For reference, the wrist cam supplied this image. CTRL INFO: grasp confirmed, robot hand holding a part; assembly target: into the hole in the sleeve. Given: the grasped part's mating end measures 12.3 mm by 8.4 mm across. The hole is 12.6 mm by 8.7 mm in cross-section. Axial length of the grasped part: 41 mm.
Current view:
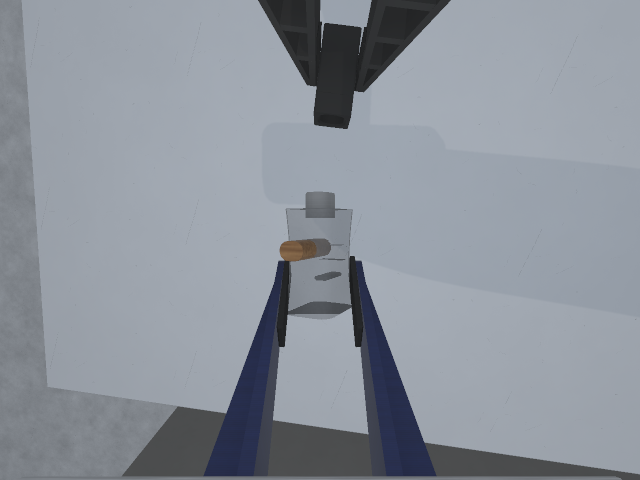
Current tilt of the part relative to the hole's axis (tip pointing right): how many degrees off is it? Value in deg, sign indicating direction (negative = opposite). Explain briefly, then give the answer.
Tip at (320,192)
30 mm back along its center line: (320,278)
If it were straight, that would be at (310,278)
The difference has a component of 10.2 px right
At about 2.85 px/mm, that's 10.2 / 2.85 = 3.6 mm
Its tail end leans asin(3.6 / 30) = 7° that way, so its tip points left
Answer: -7
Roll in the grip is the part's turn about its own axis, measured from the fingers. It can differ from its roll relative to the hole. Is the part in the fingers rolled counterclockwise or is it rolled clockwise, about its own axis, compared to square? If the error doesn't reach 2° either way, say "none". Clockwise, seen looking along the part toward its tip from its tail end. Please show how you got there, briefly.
Across its tip, its midline runs from (310,193) to (330,192)
Square in the fingers, that would run from (308,192) to (332,192)
So it's rolled about 27° counterclockwise
Answer: Counterclockwise
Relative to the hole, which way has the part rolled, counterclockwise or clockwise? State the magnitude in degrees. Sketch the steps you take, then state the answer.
Across its tip, its midline runs from (310,193) to (330,192)
Matched to the hole, that would run from (308,192) to (332,192)
So it's rolled about 27° counterclockwise
Answer: Counterclockwise, 27°
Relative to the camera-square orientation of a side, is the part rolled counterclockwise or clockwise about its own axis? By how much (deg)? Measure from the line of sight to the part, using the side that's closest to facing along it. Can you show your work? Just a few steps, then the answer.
Across its tip, its midline runs from (310,193) to (330,192)
Square to the camera, that would run from (308,192) to (332,192)
So it's rolled about 27° counterclockwise
Answer: Counterclockwise, 27°
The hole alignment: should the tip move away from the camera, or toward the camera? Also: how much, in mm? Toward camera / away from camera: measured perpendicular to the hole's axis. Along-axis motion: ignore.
Away, 3.9 mm
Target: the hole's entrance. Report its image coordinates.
(331,120)
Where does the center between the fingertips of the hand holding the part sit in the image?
(319,265)
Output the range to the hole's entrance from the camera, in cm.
13.6 cm
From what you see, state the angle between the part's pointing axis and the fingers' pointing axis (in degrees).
56°
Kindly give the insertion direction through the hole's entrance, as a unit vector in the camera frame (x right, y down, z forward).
[0.12, -0.99, -0.04]
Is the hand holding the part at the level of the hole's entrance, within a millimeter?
No
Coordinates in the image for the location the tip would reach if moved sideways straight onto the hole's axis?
(322,194)
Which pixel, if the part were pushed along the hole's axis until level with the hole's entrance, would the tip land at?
(329,117)
